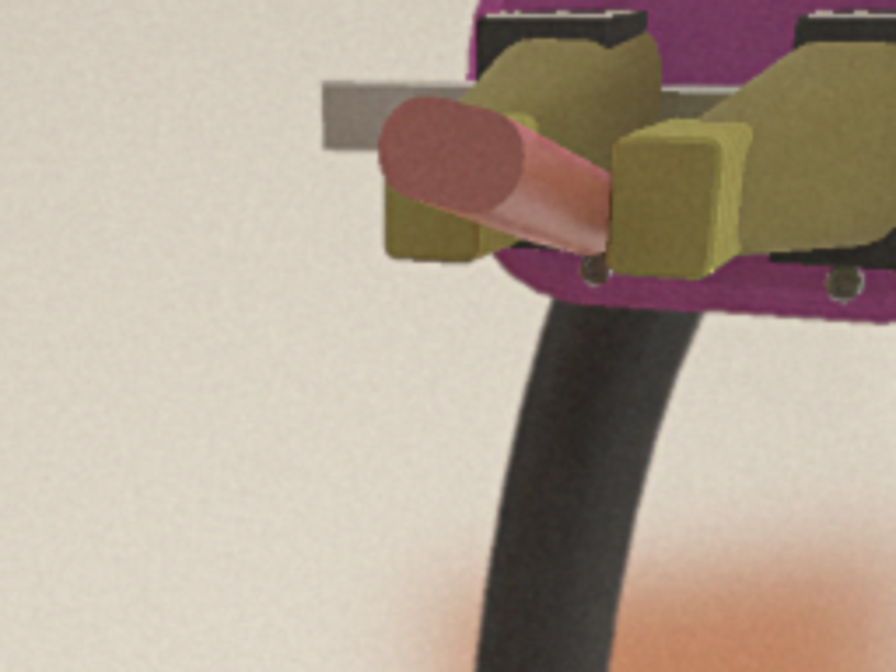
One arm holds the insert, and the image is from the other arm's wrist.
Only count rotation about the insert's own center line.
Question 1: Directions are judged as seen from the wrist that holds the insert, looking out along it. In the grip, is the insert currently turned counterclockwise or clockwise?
counterclockwise
